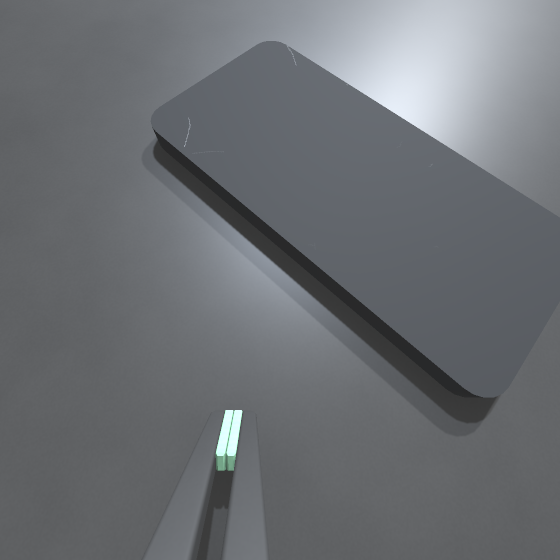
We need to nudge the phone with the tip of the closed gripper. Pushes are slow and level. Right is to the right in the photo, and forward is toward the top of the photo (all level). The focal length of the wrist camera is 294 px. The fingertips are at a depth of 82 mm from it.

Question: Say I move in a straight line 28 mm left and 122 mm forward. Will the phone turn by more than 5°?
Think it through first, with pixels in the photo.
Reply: The push goes from (234, 416) to (183, 101).
In the photo, it goes mostly up.
The center of mass is at (350, 184).
The push's line passes left of the center of mass.
Pushing up, left of the center of mass, turns it clockwise.
Answer: Yes.
